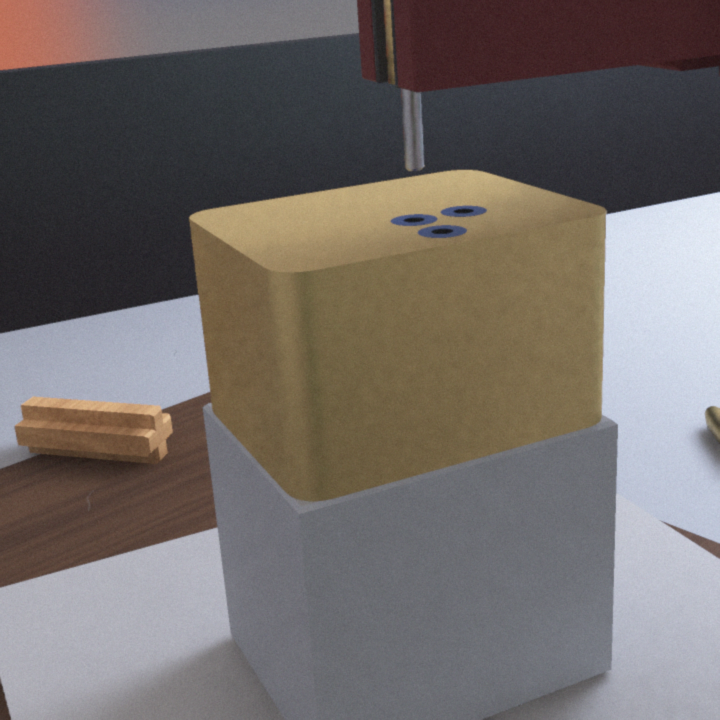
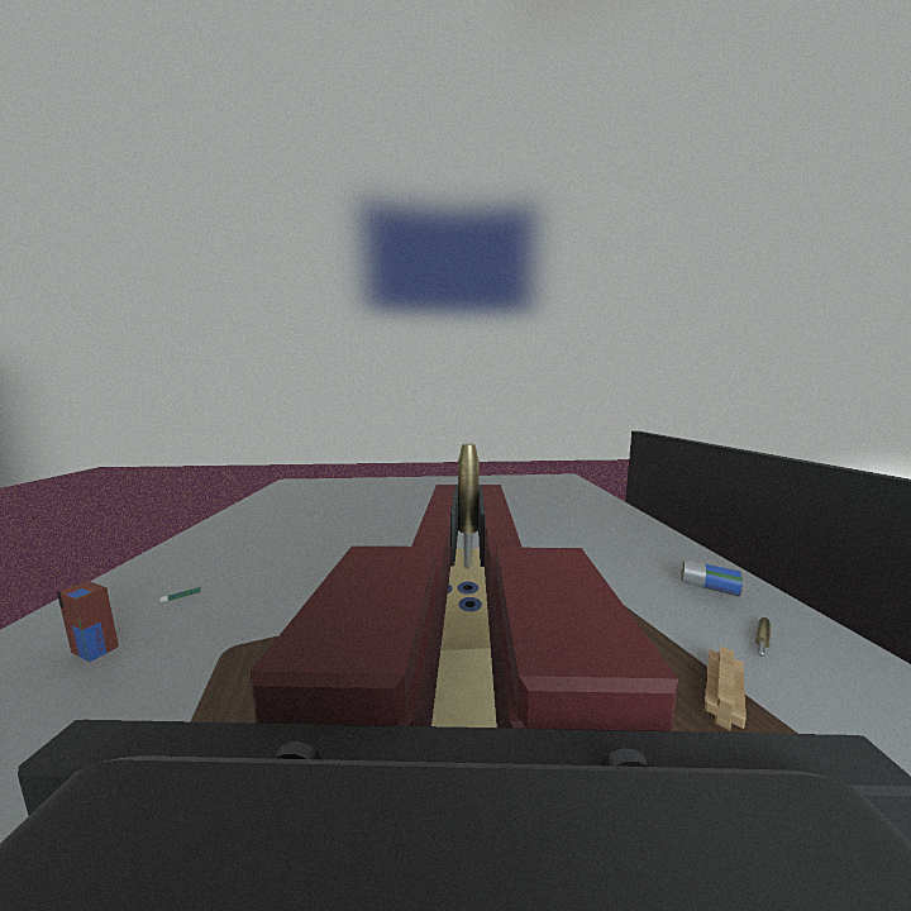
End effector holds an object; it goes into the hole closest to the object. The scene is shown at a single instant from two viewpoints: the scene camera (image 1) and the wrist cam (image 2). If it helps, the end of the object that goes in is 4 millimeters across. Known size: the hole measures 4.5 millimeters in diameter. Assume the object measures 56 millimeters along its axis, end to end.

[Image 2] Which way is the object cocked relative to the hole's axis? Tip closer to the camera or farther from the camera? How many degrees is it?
0.6° closer
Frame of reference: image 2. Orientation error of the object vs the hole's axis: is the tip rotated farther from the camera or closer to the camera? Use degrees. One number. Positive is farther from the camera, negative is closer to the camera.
-0.6
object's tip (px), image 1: (414, 169)
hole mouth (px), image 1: (414, 220)
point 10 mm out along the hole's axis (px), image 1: (412, 173)
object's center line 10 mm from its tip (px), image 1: (412, 121)
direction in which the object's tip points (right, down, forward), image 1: [0.07, 0.93, 0.36]
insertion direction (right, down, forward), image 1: [0.06, 0.93, 0.36]
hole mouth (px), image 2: (467, 587)
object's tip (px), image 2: (468, 567)
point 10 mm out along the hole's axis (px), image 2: (468, 567)
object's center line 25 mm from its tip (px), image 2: (468, 514)
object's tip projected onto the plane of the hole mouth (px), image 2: (468, 588)
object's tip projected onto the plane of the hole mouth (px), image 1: (417, 219)
